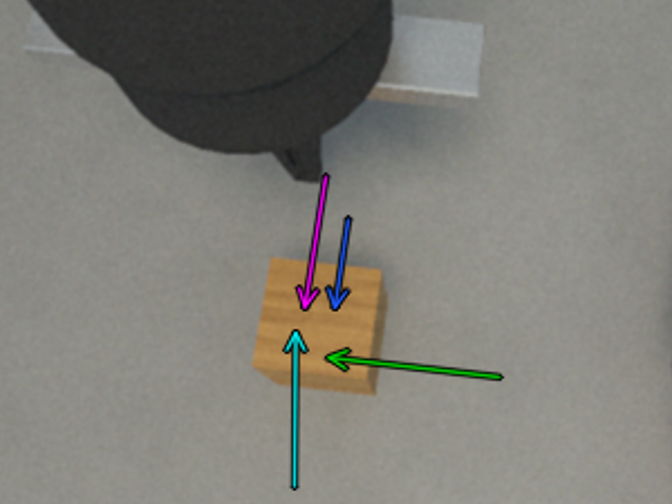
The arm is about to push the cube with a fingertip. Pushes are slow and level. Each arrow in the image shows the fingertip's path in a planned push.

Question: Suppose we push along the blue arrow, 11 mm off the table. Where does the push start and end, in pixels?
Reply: From (348, 219) to (334, 307)

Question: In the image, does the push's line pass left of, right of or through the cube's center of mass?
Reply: Through it

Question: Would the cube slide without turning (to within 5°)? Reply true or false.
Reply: true
